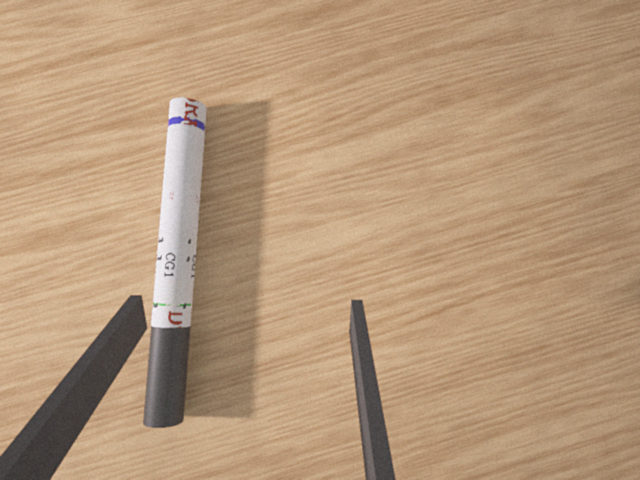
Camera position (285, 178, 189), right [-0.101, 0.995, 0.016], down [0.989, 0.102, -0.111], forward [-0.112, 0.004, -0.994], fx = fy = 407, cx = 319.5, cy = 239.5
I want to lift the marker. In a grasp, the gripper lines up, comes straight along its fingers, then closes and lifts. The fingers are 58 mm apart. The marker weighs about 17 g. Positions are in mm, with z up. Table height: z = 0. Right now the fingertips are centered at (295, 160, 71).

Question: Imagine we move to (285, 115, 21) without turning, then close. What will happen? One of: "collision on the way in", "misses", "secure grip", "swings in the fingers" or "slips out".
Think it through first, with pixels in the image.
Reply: Open fingertips: (89, 267) and (231, 270)
Their height above the table: 21 mm
Way in: clear.
Between the pads: nothing. They close 3 mm short of it.
Answer: misses
